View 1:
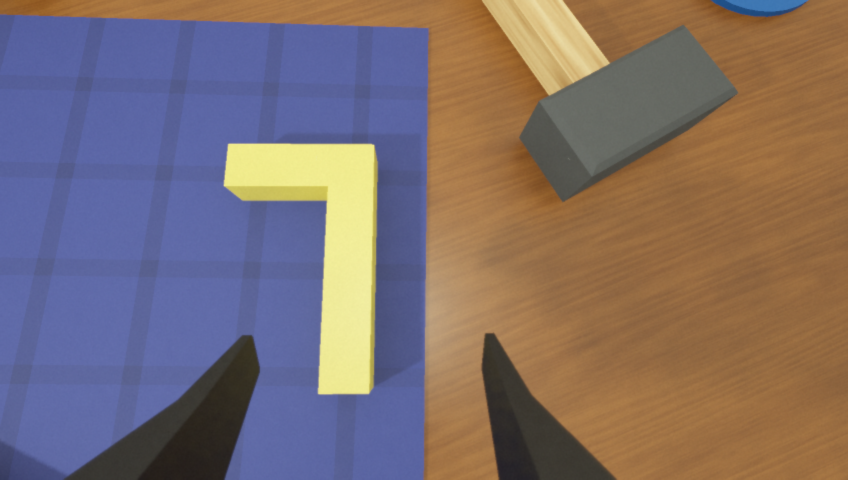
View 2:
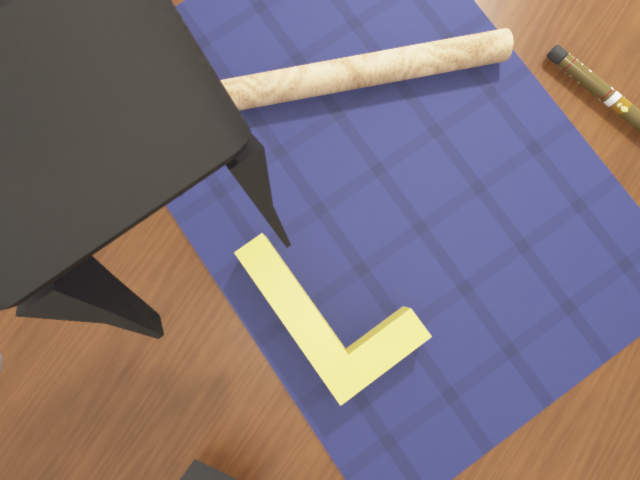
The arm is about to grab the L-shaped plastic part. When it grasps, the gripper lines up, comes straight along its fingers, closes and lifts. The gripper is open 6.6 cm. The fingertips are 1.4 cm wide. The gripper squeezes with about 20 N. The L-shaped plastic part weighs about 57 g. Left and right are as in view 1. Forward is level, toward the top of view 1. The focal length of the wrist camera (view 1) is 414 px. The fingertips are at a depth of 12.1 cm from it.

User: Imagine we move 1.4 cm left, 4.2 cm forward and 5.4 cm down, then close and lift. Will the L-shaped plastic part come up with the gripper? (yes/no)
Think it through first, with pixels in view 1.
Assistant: Open fingertips: [276, 247] and [427, 247]
Their height above the table: 1.8 cm
Way in: clear.
The fingers overlap it by 0.9 cm from their tips.
Width at the pads: 1.9 cm
Once gripped, the pads press on it head-on.
Weight: about 57 g
Center of mass: [330, 236]
The pads can hold that.
Answer: yes

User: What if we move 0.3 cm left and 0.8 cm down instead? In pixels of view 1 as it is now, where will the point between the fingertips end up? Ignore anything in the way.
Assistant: [362, 350]

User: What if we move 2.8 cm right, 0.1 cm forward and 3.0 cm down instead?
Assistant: [454, 344]
